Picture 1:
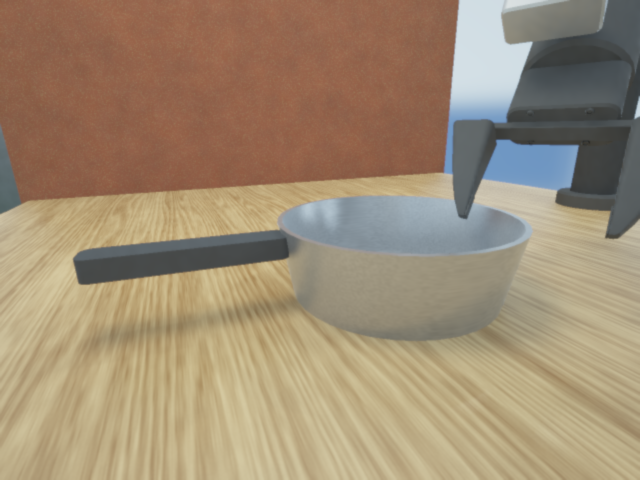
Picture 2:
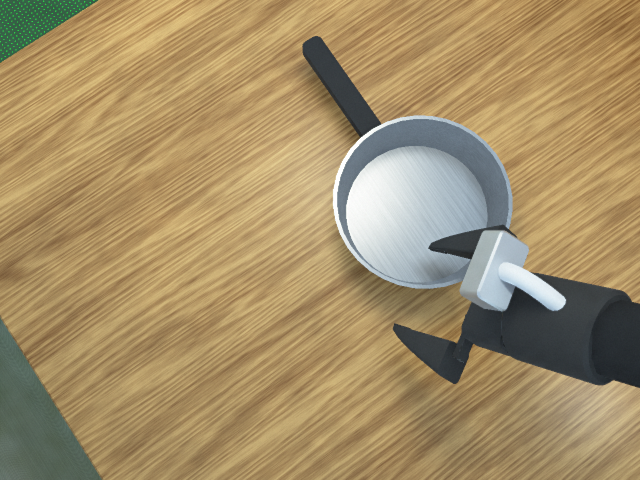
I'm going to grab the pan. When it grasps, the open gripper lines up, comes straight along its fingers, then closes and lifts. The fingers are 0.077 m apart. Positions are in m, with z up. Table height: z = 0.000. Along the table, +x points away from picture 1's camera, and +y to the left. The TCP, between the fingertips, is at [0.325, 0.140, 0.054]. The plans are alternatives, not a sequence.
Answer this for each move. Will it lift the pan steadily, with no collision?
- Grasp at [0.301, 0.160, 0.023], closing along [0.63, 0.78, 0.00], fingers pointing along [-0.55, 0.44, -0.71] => No.
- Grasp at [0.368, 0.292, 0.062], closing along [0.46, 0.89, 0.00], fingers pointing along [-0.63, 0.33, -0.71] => No.
